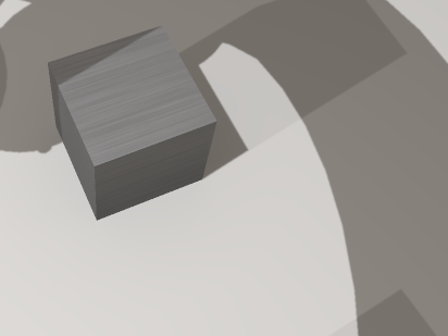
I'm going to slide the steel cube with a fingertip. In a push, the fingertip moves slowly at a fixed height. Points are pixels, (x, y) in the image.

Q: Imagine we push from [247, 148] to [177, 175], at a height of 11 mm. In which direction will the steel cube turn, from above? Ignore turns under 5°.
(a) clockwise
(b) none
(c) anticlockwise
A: a
